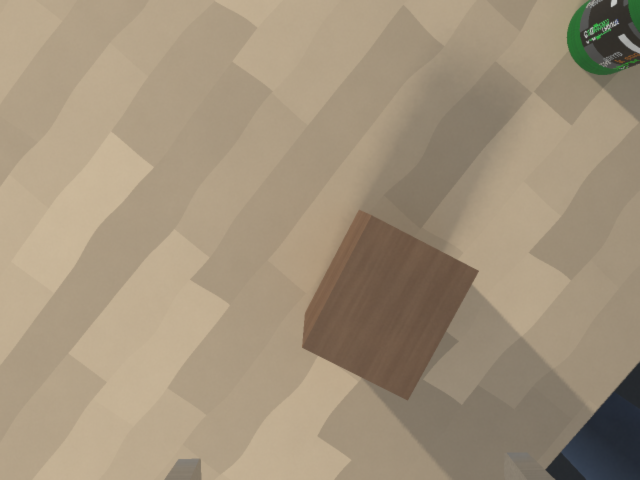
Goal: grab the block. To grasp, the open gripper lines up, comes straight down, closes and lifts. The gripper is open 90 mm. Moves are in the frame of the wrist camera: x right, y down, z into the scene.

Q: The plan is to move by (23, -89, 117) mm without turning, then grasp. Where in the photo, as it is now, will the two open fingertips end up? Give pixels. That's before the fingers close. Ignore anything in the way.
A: (297, 199) and (468, 196)

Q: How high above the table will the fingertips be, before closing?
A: 41 mm

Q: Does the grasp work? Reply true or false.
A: false

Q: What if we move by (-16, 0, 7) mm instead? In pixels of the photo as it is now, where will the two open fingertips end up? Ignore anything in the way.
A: (154, 459) and (444, 454)

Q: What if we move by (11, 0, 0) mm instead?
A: (237, 469) and (539, 464)

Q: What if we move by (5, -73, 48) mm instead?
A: (243, 226) and (473, 222)
